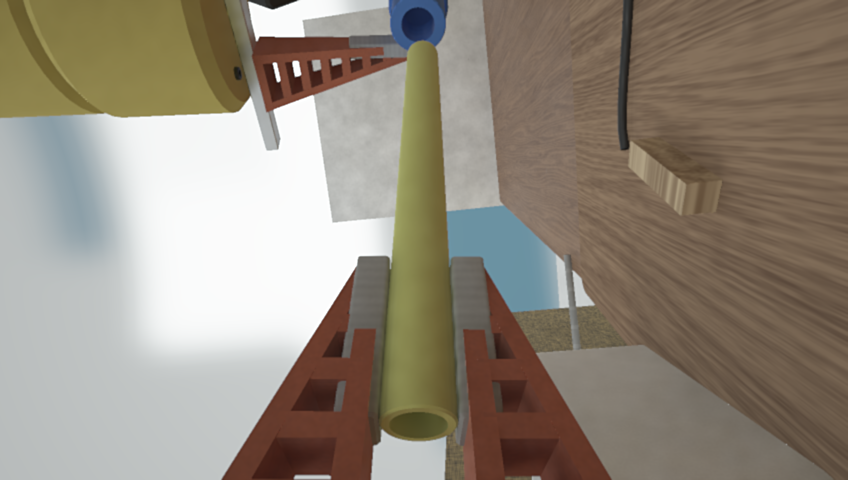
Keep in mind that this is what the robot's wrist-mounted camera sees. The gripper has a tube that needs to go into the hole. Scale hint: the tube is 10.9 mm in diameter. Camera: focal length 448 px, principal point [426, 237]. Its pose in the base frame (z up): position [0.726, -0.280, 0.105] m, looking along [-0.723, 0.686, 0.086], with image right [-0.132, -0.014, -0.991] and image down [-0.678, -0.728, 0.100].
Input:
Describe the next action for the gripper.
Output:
Swing the tube's tail end 2° to the far side, pivoting on its leading end. Move the tube 1.7 mm left and 6.3 mm to the near side. Then push it straight in.

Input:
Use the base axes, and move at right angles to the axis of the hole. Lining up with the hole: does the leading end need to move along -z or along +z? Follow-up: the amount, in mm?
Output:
0.8 mm +z

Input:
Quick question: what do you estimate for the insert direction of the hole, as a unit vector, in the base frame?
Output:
[-0.03, 1.00, 0.00]

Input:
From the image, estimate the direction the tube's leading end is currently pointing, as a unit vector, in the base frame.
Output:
[-0.07, 1.00, 0.00]

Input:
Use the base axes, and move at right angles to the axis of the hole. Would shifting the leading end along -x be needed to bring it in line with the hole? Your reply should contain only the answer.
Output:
no

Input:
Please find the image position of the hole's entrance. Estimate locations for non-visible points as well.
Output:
[418, 25]

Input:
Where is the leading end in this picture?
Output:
[422, 56]

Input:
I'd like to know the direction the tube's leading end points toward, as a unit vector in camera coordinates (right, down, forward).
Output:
[0.00, -0.68, 0.73]

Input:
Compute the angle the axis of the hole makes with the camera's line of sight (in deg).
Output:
20

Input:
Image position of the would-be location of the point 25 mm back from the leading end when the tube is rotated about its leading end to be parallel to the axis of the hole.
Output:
[422, 90]

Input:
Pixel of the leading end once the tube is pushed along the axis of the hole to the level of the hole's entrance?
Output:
[422, 43]
